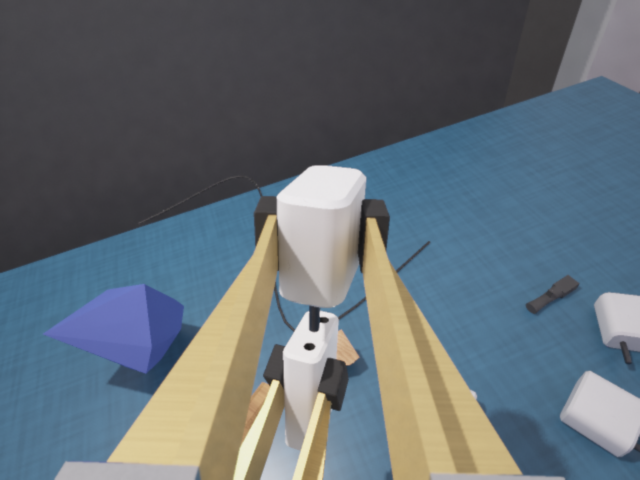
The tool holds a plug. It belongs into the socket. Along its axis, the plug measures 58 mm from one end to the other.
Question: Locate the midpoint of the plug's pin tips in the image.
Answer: (320,315)
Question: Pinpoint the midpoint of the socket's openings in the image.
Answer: (316,332)
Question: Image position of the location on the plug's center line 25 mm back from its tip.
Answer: (322,262)
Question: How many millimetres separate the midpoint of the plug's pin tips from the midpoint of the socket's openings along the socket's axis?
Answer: 12.9 mm
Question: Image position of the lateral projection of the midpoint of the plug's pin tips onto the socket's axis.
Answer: (317,308)
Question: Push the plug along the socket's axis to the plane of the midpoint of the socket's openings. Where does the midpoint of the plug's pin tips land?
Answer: (320,340)
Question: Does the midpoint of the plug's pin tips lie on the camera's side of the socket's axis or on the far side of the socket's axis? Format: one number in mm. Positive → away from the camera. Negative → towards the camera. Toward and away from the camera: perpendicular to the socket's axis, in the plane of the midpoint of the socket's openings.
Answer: -5.0
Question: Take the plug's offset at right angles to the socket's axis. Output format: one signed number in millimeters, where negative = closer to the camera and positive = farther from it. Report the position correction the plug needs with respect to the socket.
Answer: 5.0
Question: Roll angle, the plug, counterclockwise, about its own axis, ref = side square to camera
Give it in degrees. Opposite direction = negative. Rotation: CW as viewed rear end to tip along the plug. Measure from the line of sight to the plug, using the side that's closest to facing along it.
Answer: -15
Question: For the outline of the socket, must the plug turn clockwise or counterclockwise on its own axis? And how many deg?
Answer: 2 degrees clockwise
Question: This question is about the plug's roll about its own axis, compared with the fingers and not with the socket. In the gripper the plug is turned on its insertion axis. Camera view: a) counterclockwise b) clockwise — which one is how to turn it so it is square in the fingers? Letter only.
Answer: a
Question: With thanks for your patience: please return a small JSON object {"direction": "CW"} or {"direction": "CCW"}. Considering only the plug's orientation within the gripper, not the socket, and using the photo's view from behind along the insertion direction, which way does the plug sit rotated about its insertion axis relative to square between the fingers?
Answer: {"direction": "CW"}
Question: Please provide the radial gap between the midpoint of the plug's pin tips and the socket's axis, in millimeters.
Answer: 5.2
